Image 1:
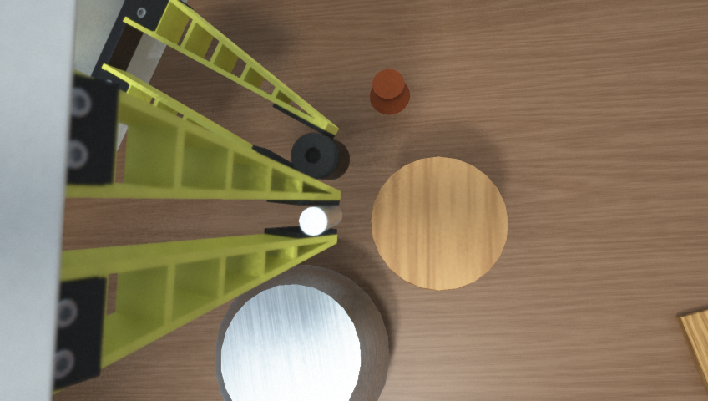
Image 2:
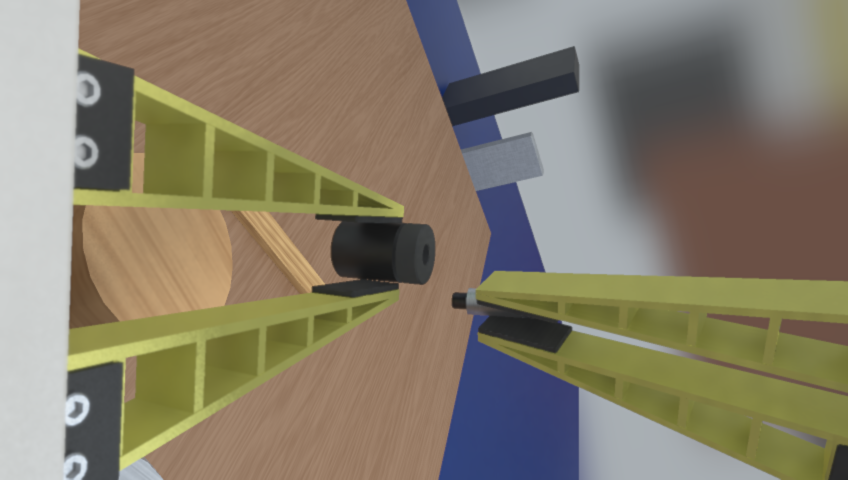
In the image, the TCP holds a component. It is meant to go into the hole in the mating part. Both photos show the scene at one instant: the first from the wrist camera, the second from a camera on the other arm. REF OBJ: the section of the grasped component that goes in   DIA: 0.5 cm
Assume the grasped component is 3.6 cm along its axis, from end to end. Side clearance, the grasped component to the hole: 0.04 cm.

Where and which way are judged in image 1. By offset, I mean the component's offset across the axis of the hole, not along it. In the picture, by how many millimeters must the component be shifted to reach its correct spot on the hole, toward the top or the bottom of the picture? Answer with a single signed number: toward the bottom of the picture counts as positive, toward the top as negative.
-20.4 mm

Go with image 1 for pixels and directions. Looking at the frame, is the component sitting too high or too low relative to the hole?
Too low

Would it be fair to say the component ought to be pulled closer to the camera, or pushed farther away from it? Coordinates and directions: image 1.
pushed

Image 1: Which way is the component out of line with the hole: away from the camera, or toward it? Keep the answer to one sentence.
It is out of line toward the camera.

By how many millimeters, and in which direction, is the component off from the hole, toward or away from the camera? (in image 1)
9.6 mm toward the camera

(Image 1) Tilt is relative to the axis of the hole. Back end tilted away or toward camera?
toward
